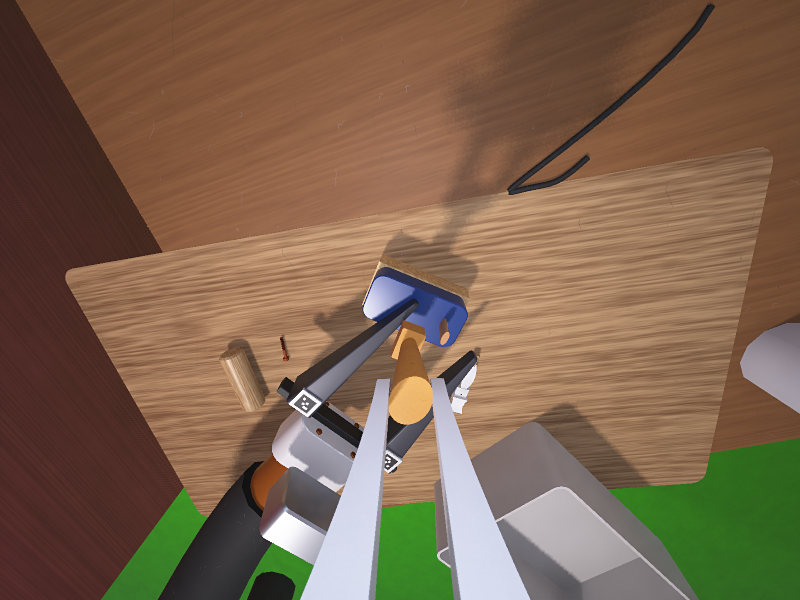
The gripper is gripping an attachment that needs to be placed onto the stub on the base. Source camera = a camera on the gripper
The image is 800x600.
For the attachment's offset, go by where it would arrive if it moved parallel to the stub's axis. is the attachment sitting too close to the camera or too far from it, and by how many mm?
too close to the camera, 5.8 mm
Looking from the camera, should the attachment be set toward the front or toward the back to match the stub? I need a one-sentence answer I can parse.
It should be set toward the back.
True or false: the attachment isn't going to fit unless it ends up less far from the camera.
False
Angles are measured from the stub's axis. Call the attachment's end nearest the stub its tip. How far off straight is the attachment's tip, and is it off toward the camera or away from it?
6°, away from the camera
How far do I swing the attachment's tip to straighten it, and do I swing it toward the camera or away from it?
6°, toward the camera
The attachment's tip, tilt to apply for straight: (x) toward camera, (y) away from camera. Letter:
x
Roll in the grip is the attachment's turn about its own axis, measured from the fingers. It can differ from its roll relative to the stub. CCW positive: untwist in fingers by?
+22°
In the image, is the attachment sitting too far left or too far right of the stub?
Left
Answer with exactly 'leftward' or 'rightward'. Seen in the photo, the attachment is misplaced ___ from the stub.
leftward
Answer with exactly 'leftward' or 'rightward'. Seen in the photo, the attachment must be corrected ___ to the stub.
rightward
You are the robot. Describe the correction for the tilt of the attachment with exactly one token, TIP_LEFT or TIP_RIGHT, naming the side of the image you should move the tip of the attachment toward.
TIP_RIGHT
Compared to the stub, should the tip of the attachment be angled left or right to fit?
Right.
